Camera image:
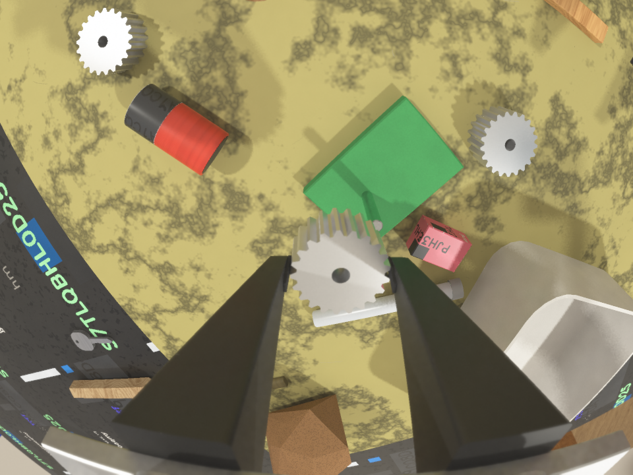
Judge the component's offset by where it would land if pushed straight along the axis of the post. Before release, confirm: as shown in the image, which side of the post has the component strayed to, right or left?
Left
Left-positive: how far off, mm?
17.8 mm
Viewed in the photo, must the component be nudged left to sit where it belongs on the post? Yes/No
No
